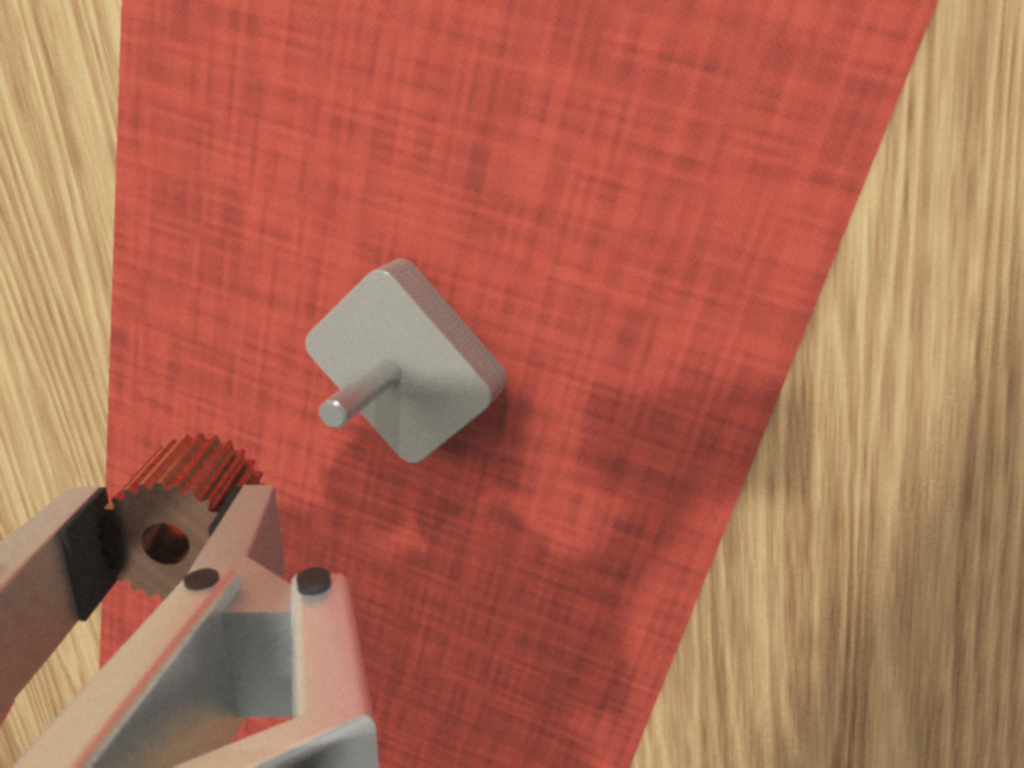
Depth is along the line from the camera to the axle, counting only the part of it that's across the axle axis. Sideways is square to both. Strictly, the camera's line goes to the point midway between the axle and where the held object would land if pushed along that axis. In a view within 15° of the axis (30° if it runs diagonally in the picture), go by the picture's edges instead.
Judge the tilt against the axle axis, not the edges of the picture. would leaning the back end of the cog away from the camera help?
yes
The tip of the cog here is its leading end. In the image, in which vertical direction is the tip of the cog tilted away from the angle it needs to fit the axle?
Up
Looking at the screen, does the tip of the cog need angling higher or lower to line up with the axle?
Lower
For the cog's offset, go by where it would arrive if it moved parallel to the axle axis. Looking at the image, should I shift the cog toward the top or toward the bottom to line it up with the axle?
Shift it toward the bottom of the image.
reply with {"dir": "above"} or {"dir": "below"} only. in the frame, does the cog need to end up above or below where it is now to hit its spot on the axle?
{"dir": "below"}
